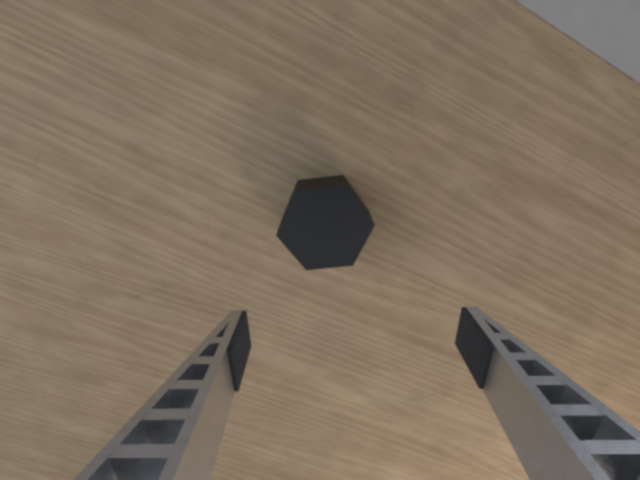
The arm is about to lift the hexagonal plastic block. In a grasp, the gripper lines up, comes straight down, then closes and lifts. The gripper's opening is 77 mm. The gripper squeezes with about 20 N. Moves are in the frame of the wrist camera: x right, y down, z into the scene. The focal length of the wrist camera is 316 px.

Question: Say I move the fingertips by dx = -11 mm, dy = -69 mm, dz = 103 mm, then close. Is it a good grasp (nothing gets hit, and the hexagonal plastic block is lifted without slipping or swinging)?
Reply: No.

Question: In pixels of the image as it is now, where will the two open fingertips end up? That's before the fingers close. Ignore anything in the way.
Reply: (266, 187) and (376, 185)

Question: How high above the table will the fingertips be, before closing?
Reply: 37 mm

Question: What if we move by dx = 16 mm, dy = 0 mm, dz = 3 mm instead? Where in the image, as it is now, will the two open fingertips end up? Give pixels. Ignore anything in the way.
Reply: (294, 326) and (497, 323)

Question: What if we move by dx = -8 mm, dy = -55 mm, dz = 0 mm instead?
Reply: (227, 180) and (435, 176)

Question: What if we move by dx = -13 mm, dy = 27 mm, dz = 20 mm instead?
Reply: (230, 377) and (408, 374)

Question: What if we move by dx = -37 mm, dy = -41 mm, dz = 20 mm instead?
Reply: (174, 221) and (351, 217)

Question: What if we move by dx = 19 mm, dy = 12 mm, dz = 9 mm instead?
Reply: (300, 352) and (493, 349)

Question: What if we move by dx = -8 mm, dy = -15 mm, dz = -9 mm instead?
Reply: (221, 293) and (446, 289)

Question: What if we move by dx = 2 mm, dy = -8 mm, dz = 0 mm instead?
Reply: (254, 305) and (462, 302)
